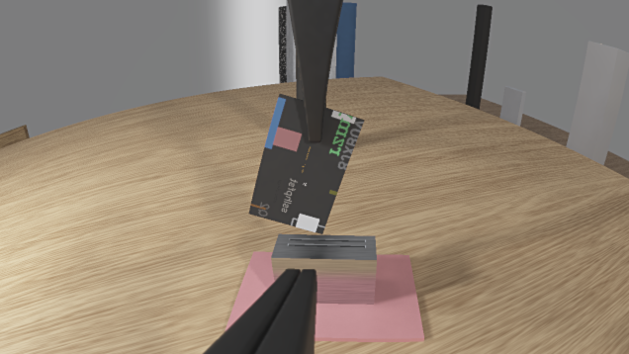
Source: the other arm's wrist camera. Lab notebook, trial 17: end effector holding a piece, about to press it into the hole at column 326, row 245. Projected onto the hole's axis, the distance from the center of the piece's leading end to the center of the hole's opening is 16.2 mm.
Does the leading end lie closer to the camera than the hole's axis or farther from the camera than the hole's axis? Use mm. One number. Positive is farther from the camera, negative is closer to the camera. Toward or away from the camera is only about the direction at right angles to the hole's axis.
+6.0
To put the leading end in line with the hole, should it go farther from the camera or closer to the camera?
Closer
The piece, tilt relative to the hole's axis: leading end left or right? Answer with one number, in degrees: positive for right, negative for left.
-18.1
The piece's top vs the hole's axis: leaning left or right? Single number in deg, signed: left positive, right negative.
-18.1
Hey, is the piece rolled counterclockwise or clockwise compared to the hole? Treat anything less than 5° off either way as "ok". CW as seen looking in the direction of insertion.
ok
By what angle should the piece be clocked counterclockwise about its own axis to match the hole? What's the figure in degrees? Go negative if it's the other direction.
-1.7
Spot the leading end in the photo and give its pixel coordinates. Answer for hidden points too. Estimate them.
(285, 224)
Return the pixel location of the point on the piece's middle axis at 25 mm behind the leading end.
(294, 193)
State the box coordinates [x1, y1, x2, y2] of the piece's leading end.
[250, 213, 320, 234]
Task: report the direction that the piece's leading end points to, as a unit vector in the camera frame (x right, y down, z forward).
[-0.36, 0.80, 0.49]
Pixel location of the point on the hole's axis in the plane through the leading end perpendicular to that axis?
(325, 226)
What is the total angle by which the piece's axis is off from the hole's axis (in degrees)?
18.1
